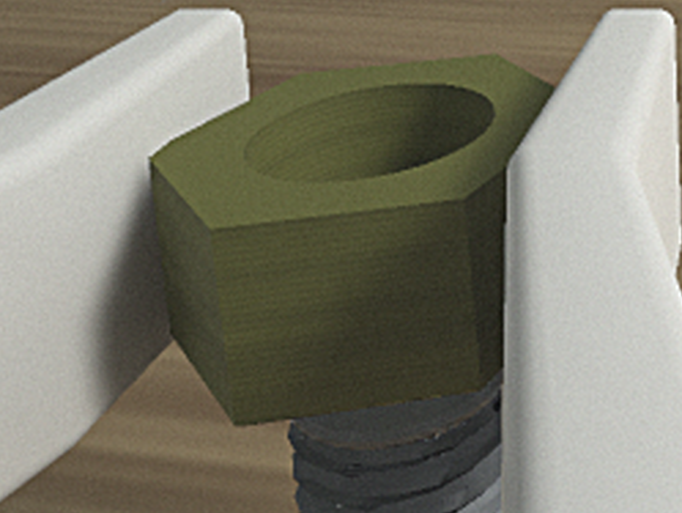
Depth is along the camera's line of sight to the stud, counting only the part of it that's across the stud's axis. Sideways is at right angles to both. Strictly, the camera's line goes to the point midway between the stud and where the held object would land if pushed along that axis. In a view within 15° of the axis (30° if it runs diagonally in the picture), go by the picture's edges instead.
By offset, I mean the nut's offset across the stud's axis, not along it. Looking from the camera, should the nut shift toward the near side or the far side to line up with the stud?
Far side
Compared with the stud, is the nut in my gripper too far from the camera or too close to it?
It's too close to the camera.
